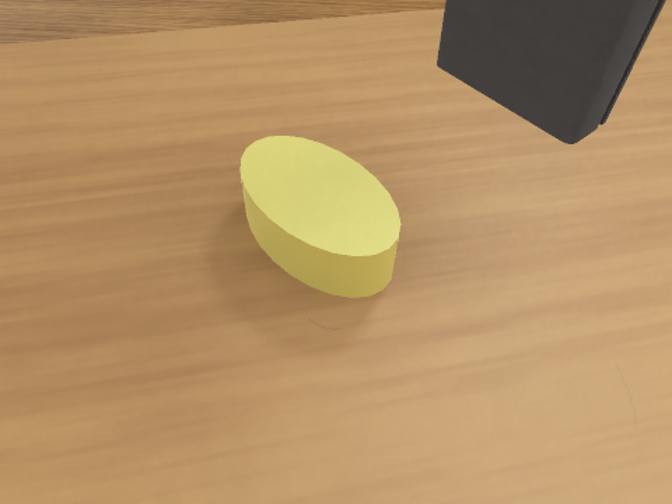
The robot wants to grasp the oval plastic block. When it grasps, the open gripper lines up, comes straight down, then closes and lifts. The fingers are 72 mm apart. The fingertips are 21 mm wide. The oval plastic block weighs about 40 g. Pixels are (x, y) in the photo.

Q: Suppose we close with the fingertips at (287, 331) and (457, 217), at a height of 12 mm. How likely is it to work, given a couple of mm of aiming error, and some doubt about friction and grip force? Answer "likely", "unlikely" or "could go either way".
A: could go either way
